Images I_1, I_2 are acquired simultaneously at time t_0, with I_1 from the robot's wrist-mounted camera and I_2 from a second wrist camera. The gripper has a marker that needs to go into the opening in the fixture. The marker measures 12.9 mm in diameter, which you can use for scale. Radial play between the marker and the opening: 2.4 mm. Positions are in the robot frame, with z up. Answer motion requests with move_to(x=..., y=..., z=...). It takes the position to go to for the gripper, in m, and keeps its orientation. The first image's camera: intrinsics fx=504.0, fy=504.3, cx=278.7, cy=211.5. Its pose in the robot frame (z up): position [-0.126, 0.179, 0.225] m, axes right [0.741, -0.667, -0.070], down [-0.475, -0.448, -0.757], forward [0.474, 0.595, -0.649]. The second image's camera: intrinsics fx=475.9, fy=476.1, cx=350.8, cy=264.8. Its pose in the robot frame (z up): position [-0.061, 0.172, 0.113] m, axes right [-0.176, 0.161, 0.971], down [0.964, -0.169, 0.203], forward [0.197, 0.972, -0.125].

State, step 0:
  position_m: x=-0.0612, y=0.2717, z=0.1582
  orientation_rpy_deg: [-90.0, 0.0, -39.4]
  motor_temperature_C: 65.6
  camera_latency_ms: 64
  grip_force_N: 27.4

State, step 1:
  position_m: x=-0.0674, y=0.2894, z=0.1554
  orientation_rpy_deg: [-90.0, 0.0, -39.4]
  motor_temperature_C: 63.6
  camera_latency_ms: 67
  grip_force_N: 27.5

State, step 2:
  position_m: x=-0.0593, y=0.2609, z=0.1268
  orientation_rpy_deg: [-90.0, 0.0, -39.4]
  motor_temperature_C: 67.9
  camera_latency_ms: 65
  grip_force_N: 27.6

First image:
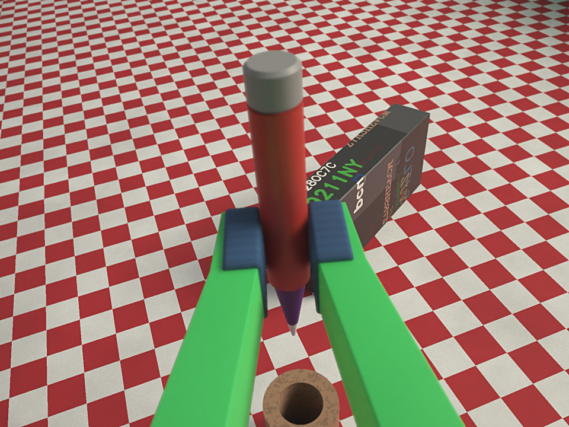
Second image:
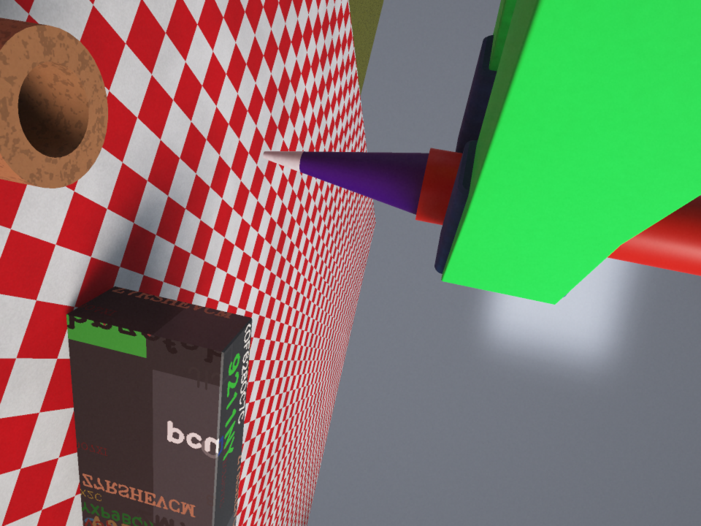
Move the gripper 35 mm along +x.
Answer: move_to(x=-0.0243, y=0.2609, z=0.1268)
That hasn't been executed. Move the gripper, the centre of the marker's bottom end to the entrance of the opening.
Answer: move_to(x=-0.0603, y=0.2589, z=0.0851)
